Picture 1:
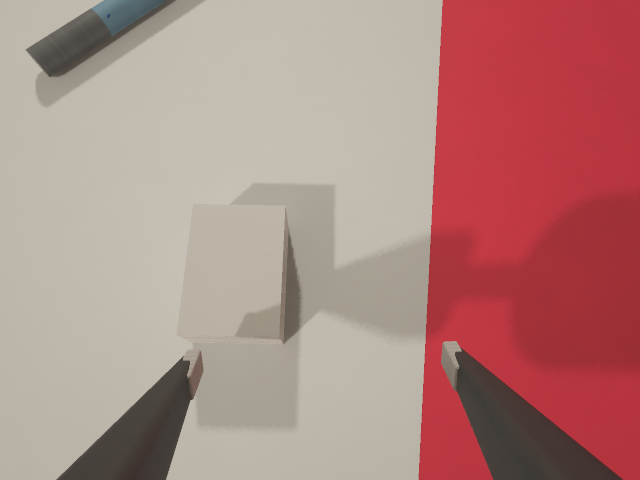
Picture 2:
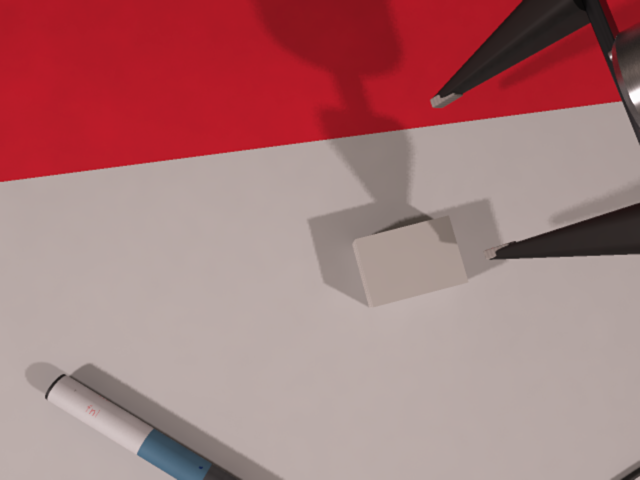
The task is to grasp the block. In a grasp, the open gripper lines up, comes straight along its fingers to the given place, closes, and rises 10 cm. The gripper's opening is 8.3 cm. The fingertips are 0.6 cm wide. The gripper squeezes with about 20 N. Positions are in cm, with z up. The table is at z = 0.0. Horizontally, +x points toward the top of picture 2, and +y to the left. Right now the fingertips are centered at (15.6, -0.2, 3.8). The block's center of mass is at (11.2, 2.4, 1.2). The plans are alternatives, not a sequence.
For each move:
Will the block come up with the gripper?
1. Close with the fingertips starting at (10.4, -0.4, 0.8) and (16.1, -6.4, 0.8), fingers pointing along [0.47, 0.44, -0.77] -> No.
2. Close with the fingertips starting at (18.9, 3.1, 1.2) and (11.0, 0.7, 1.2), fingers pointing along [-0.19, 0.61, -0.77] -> No.
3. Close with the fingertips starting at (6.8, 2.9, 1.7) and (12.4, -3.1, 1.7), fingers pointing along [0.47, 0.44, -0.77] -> No.
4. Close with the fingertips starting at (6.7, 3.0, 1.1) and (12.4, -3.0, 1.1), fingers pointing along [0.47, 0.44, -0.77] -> No.
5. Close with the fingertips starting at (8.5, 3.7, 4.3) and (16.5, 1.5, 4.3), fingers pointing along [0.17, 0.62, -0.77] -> No.
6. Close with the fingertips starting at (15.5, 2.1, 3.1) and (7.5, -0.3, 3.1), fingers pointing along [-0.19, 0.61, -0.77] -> No.
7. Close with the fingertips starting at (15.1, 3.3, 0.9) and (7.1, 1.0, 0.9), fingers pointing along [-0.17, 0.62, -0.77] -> Yes.
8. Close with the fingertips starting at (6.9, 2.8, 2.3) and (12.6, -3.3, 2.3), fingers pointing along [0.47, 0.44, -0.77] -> No.
